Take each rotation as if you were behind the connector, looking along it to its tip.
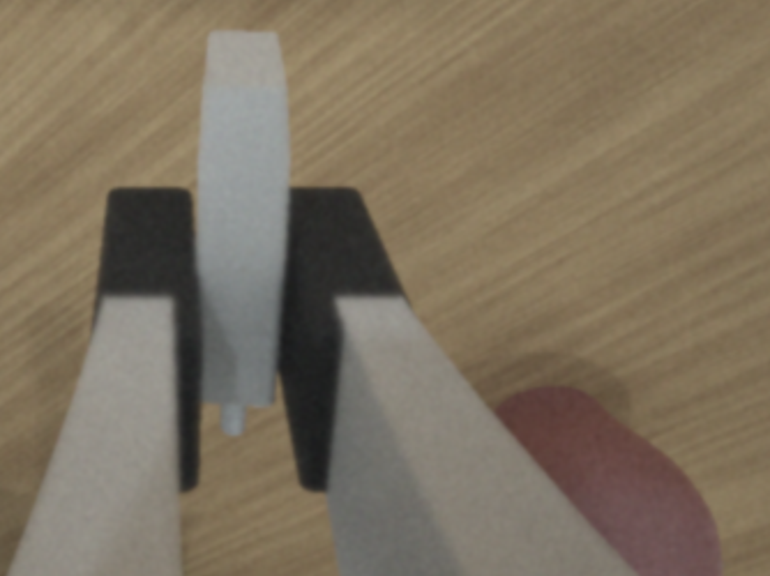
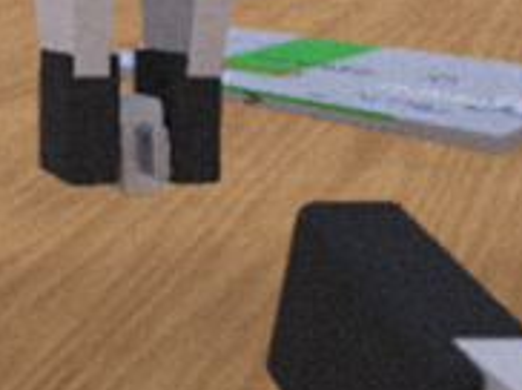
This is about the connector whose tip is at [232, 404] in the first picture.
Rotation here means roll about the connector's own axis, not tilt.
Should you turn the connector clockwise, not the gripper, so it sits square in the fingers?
No
